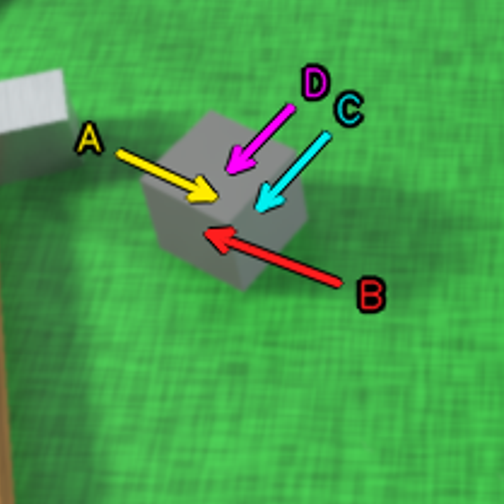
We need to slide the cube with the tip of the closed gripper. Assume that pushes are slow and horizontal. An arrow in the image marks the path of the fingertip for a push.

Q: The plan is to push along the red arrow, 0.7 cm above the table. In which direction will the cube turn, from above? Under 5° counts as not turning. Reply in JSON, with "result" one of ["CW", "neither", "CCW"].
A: {"result": "CW"}

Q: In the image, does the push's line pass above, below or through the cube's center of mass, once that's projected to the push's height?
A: Below it

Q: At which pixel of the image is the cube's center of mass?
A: (226, 200)

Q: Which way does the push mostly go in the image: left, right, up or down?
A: left

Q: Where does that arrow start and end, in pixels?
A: From (338, 283) to (209, 233)
